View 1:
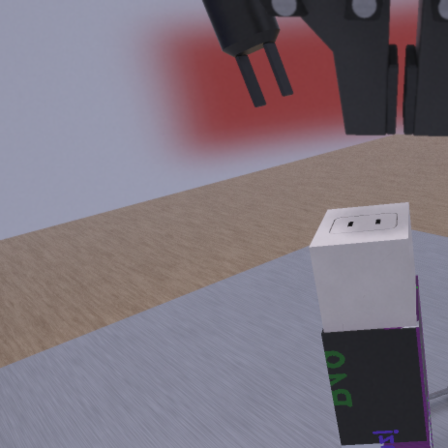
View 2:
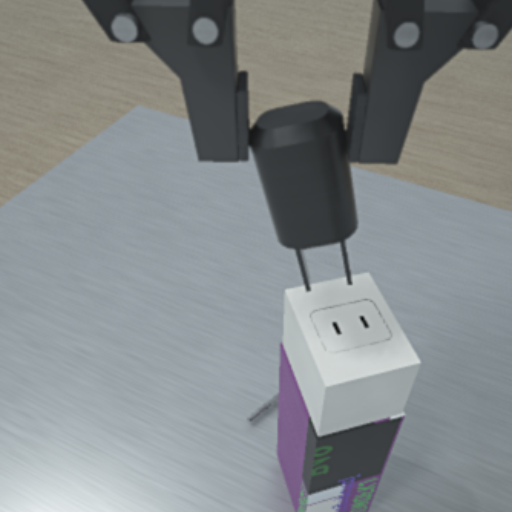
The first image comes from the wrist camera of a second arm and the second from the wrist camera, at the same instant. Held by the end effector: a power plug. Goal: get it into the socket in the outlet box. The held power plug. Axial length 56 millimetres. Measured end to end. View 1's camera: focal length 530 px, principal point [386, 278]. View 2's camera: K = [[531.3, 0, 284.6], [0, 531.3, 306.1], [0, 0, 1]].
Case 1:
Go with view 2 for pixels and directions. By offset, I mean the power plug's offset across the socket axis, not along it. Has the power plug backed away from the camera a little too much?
No
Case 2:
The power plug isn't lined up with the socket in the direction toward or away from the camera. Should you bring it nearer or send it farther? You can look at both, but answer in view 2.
Farther
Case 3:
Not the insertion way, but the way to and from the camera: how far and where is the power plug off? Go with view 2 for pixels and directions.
33.3 mm too close to the camera
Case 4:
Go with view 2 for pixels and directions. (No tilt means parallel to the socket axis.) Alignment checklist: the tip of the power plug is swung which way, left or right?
right
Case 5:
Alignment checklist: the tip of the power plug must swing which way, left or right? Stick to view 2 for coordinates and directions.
left
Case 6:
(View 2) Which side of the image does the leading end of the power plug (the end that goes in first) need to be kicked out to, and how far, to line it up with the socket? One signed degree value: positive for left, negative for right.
13.4°
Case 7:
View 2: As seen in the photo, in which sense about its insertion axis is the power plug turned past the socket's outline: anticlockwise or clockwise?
clockwise
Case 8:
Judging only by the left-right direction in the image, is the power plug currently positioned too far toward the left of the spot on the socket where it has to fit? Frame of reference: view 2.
Yes
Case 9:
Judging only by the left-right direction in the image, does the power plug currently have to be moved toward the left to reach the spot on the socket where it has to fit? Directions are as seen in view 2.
No
